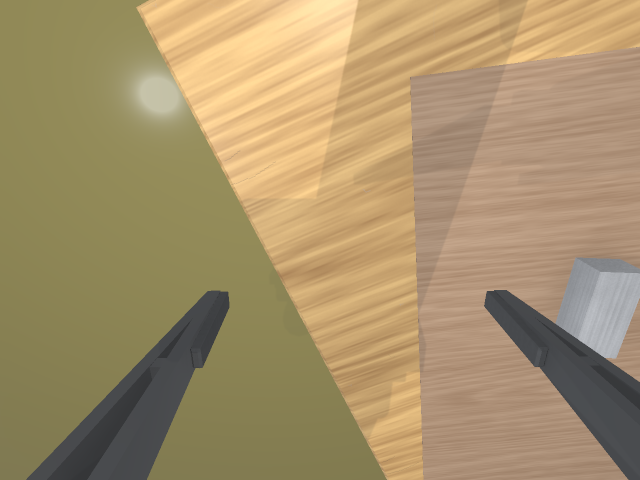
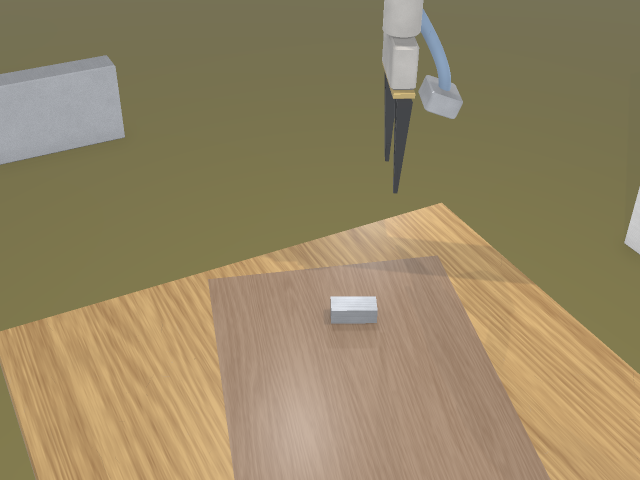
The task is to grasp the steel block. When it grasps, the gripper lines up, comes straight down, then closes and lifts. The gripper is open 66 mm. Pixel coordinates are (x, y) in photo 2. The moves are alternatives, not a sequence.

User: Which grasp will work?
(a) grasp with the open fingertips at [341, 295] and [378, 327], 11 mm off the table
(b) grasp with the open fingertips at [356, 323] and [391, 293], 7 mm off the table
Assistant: (a)

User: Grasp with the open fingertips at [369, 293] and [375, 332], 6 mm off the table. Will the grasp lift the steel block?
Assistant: Yes

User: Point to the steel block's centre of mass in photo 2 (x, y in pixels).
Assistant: [353, 309]

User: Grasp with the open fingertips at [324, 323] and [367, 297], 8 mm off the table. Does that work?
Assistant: Yes.

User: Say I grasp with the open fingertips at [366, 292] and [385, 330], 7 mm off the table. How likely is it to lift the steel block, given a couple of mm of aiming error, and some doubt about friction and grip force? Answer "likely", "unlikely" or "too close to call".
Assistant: unlikely

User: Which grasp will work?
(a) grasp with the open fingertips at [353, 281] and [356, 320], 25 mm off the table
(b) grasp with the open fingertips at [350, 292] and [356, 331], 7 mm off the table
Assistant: (b)

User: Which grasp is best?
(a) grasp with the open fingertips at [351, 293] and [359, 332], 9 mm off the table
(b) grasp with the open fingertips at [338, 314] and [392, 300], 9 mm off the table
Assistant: (a)

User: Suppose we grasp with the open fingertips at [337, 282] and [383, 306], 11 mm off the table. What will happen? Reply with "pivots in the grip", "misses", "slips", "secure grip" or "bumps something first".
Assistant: slips

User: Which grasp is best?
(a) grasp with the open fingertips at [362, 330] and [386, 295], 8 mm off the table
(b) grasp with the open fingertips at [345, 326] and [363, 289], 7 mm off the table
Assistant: (b)
